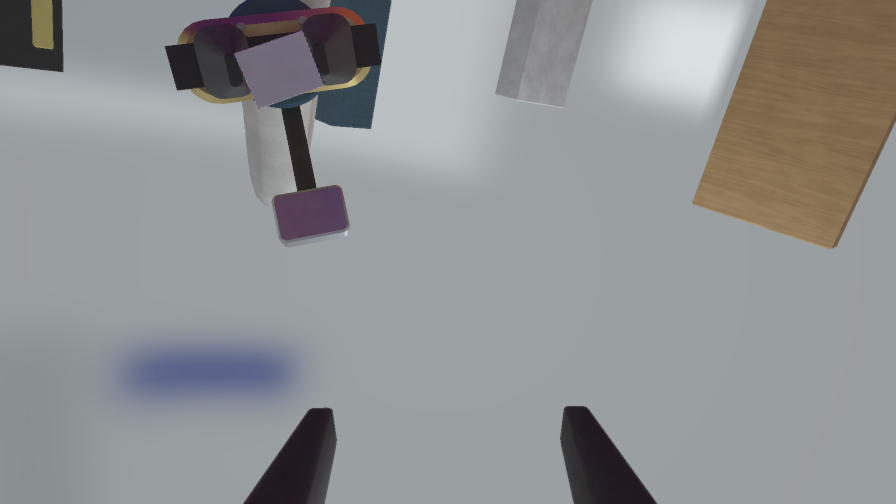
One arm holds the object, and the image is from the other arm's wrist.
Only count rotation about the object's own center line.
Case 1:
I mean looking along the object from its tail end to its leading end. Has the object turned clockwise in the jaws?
Yes
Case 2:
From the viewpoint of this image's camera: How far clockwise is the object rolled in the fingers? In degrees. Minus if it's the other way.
-12
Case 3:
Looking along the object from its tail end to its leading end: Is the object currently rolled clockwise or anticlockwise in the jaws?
Clockwise
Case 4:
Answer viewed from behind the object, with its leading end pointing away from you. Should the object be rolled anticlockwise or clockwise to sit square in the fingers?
Anticlockwise
